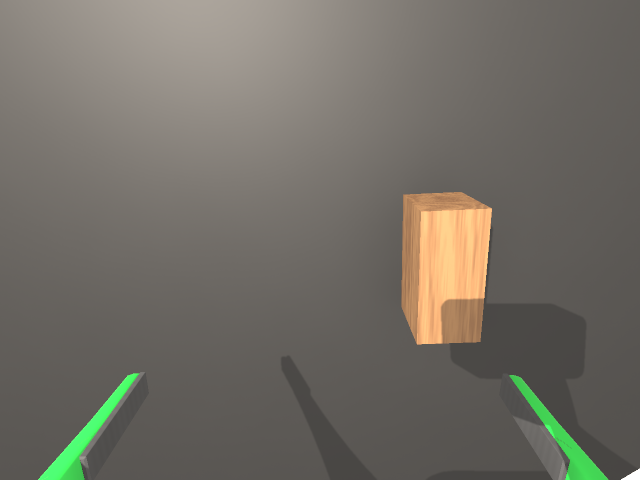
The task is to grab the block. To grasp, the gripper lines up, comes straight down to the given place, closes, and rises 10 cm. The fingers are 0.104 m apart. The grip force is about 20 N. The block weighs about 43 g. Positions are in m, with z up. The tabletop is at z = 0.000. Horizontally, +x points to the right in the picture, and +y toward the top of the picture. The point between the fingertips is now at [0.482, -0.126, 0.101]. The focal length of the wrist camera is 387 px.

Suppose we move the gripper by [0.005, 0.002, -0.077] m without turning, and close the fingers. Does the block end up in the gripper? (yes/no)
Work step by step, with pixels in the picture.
Open fingertips: [225, 275] and [441, 276]
Their height above the table: 0.024 m
Way in: a finger hits the block at [453, 281].
Answer: no

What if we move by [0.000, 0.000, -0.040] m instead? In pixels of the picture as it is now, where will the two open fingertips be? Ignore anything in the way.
[191, 316] and [456, 317]

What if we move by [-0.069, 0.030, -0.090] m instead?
[79, 211] and [289, 211]
